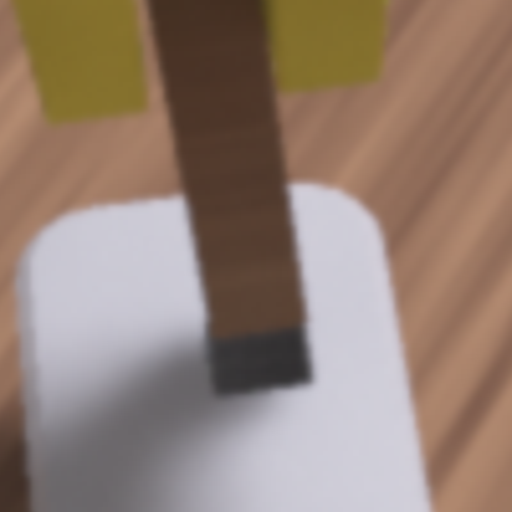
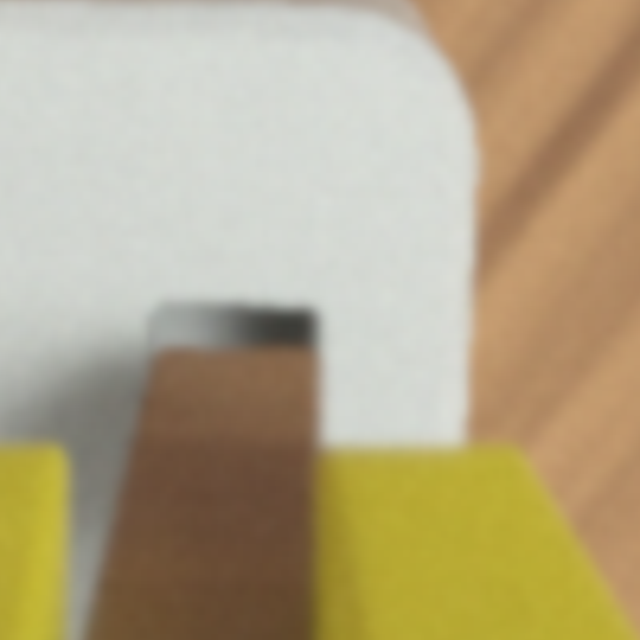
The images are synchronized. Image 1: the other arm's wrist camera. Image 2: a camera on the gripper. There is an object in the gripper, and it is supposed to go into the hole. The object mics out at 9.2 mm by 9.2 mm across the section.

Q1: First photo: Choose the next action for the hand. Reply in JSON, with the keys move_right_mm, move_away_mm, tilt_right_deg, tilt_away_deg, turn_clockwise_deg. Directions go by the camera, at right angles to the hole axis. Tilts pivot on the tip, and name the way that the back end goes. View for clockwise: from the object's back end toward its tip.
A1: {"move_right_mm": -0.1, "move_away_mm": 0.1, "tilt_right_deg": 3, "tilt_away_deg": 0, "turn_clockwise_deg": 1}
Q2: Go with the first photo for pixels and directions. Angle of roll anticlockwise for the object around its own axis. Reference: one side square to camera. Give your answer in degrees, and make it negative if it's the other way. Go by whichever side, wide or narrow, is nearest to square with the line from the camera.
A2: 0
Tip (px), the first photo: (254, 293)
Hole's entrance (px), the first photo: (258, 350)
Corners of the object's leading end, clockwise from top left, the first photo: (199, 264), (296, 248), (310, 323), (210, 340)
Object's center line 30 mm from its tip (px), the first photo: (216, 69)
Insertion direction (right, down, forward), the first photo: [0.08, 0.62, 0.78]
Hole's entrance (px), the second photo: (233, 387)
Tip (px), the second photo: (237, 429)
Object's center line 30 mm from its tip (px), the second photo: (213, 614)
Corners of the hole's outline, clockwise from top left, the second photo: (150, 304), (319, 307), (315, 469), (148, 466)
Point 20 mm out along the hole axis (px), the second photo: (239, 490)
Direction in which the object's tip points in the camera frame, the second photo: [0.05, -0.28, 0.96]
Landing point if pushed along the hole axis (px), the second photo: (234, 388)
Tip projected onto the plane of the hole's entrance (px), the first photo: (259, 350)
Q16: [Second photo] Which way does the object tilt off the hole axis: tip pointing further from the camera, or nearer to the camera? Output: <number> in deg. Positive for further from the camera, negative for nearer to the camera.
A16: 0
